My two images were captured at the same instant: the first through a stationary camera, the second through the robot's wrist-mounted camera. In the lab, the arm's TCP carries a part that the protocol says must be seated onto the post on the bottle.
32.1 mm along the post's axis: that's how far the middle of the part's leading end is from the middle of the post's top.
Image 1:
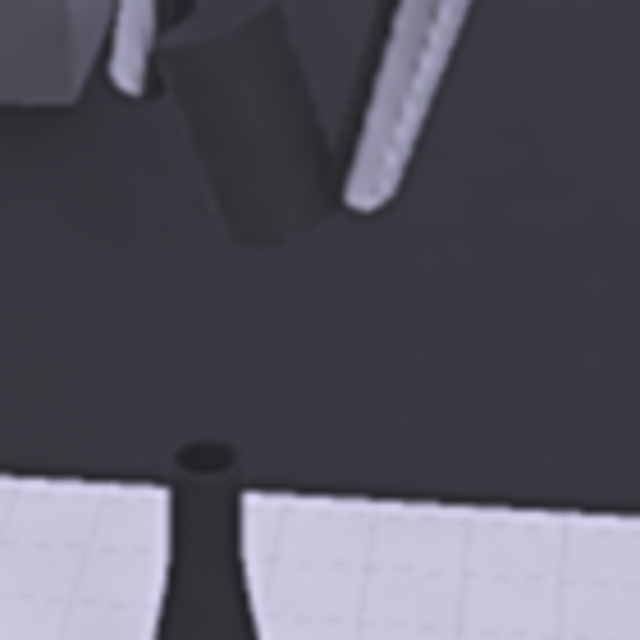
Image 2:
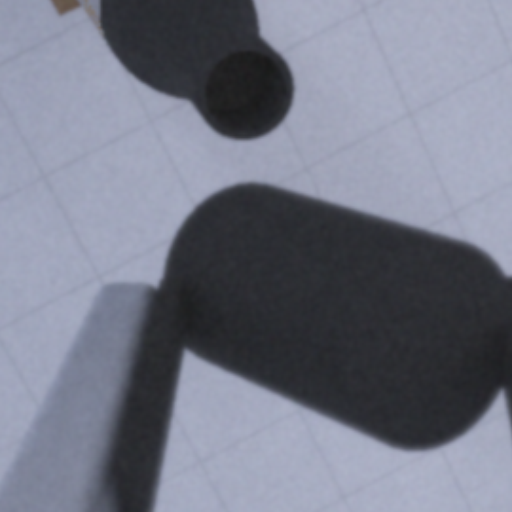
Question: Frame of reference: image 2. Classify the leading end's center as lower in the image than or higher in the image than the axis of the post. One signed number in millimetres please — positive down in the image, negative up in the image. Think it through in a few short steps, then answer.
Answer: Leading end at [242, 275], post at [245, 91]
Gap along the axis ≈ 32.1 mm
Pushed straight on, it lands at [180, 176]
Its miss has a component of 81.3 px down in the image
Scale that way ≈ 9.76 px/mm
Offset = 81.3 / 9.76 = 8.3 mm
So: 8.3
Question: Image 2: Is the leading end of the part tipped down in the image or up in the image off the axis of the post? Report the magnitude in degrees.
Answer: Down, 4 degrees
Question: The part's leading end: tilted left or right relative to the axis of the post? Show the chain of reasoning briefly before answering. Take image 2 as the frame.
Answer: Leading end at [242, 275]
20 mm back along its center line: [383, 327]
If it were straight, that would be at [294, 358]
The difference has a component of 93.9 px right
At about 13.0 px/mm, that's 93.9 / 13.0 = 7.2 mm
Its tail end leans asin(7.2 / 20) = 21° that way, so its leading end points left
So: Left
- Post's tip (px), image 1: [205, 457]
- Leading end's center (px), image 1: [287, 219]
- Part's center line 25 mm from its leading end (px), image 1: [218, 28]
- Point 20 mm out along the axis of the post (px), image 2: [289, 140]
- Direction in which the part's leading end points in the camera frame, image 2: [-0.54, -0.23, 0.81]
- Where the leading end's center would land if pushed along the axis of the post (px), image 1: [283, 443]
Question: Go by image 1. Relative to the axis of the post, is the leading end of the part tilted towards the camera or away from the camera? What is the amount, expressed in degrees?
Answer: Towards, 8 degrees
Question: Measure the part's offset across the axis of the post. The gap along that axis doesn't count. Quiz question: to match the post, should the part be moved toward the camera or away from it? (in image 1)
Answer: Toward it
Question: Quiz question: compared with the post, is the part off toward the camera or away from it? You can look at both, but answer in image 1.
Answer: Away from it
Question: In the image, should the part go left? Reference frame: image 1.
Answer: Yes
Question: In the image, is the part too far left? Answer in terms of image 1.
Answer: No
